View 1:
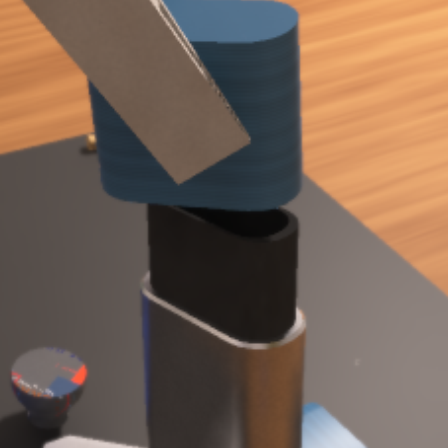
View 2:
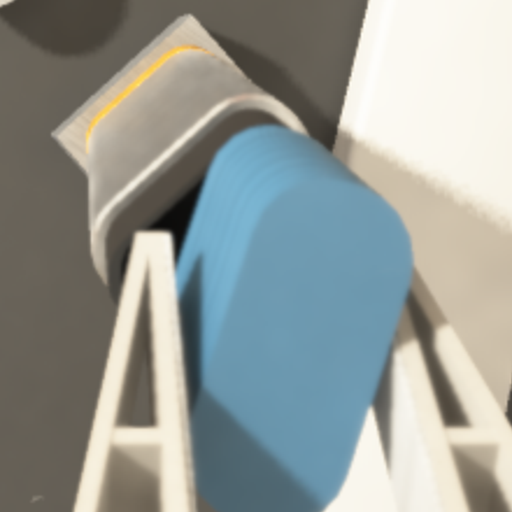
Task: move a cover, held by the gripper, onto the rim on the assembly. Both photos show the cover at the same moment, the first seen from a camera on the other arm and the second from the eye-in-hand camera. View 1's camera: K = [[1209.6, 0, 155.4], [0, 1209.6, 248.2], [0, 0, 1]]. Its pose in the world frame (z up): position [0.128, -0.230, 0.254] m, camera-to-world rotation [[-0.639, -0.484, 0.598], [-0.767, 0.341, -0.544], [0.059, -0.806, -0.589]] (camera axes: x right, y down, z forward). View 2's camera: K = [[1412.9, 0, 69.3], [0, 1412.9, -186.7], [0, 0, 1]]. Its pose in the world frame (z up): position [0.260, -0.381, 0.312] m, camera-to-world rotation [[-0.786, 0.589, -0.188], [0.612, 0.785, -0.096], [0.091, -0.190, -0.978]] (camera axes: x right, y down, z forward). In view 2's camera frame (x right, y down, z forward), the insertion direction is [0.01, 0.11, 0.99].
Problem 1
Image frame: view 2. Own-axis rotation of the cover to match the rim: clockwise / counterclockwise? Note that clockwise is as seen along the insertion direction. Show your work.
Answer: Across its leading end, its midline runs from x=202, y=408 to x=294, y=130
Matched to the rim, that would run from x=140, y=367 to x=355, y=171
So it's rolled about 30° counterclockwise
=> clockwise

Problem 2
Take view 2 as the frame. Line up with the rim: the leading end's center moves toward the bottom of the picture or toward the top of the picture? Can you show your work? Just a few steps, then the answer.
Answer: Leading end at x=248, y=268, rim at x=216, y=228
Gap along the axis ≈ 5.9 mm
Pushed straight on, it lands at x=242, y=257
Its miss has a component of 29.1 px toward the bottom of the picture
Scale that way ≈ 8.82 px/mm
Offset = 29.1 / 8.82 = 3.3 mm
=> up

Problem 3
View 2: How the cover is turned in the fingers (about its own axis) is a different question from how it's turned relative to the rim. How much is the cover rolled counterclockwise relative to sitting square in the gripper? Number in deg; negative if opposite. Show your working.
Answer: Across its leading end, its midline runs from x=202, y=408 to x=294, y=130
Square in the fingers, that would run from x=249, y=416 to x=247, y=122
So it's rolled about 19° clockwise
=> -19

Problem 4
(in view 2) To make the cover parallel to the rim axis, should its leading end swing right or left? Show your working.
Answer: Leading end at x=248, y=268
20 mm back along its center line: x=283, y=325
If it were straight, that would be at x=272, y=312
The difference has a component of 10.4 px right
At about 10.22 px/mm, that's 10.4 / 10.22 = 1.0 mm
Its back end leans asin(1.0 / 20) = 3° that way, so its leading end points left
=> right
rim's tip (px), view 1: x=220, y=204
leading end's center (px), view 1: x=201, y=182
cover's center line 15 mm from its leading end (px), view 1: x=194, y=97
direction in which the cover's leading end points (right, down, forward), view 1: [0.09, 0.83, 0.55]
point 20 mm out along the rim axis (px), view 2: x=235, y=265
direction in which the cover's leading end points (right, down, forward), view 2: [-0.04, 0.04, 1.00]
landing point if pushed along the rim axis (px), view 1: x=201, y=214

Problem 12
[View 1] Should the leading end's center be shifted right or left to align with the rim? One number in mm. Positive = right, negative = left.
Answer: +3.1

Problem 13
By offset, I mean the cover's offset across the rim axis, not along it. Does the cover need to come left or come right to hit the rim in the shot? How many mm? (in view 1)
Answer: Right, 3.1 mm

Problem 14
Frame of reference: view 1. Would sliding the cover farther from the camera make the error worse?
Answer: No

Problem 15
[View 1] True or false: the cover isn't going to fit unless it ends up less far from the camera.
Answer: False
